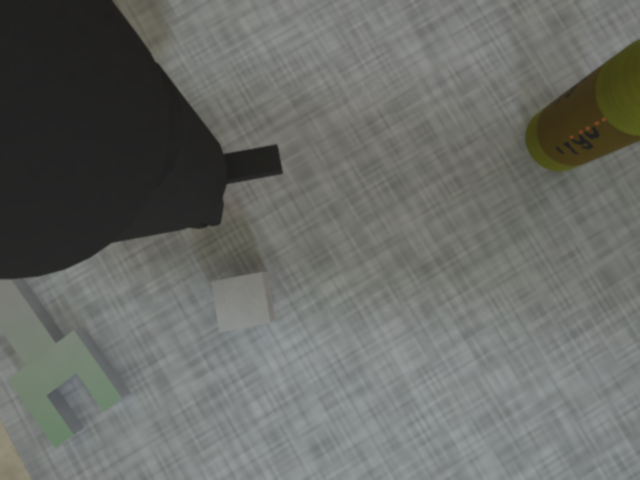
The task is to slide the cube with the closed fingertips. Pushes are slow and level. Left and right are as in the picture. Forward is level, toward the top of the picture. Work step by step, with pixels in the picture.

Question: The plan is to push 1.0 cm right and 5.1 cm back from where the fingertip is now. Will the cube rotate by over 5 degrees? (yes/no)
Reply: Center of mass: (244, 300)
Path: (208, 220) to (223, 309)
Looking along the push, its line passes 1.4 cm right of the center of mass.
Pushing on the right turns it counterclockwise.
Answer: yes
